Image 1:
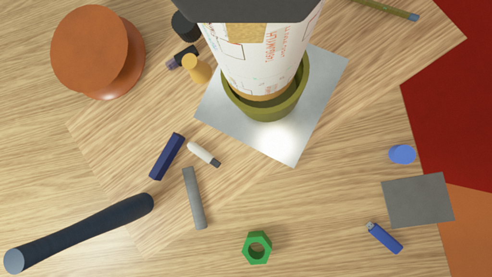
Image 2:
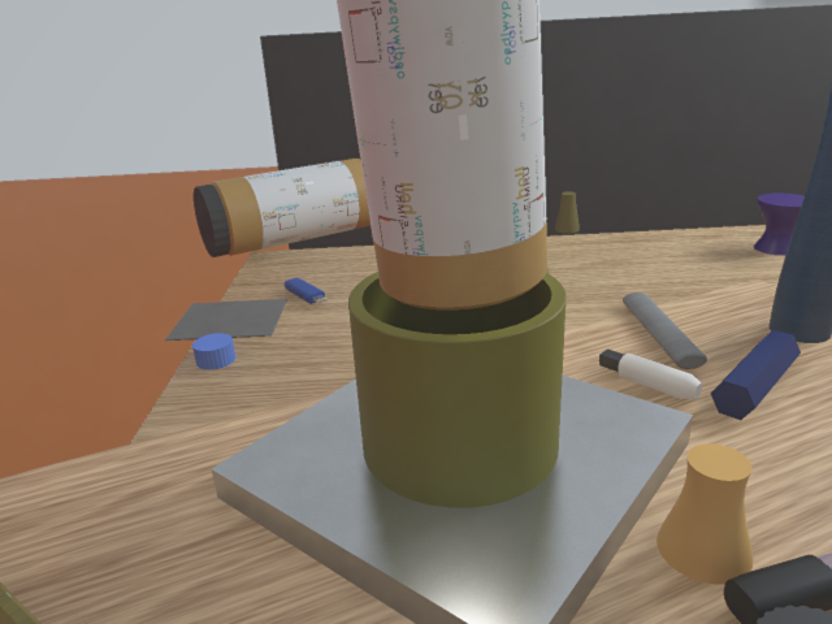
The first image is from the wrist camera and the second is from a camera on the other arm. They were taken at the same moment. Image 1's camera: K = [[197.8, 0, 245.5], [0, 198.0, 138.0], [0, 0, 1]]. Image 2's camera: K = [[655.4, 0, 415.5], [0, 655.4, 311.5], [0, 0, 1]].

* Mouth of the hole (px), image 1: (263, 69)
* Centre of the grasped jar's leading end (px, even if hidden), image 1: (259, 67)
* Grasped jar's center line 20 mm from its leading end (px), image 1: (259, 55)
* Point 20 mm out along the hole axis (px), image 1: (261, 60)
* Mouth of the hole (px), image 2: (455, 292)
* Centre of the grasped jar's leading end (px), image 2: (462, 275)
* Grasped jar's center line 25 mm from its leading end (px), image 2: (456, 209)
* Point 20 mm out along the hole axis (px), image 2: (454, 240)
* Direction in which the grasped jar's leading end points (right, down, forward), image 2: [0.12, 0.90, 0.43]
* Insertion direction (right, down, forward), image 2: [0.05, 0.91, 0.42]
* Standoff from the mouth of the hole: 6.5 mm
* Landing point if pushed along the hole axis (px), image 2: (463, 292)
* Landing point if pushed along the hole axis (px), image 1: (260, 69)

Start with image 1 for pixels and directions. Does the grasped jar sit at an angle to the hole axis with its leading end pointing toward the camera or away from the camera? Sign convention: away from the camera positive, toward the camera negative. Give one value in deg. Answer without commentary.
-1

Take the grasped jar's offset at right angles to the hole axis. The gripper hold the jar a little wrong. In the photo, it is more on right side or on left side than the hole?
Left side

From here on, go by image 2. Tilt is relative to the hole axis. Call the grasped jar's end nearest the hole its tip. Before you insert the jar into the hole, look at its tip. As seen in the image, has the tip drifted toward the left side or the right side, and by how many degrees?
The right side, 4 degrees

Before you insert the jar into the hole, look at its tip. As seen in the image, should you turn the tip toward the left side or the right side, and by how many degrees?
The left side, 4 degrees

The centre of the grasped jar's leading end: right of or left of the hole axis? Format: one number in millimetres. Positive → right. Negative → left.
2.7

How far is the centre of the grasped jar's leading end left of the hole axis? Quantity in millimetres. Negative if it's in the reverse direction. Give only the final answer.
-2.7
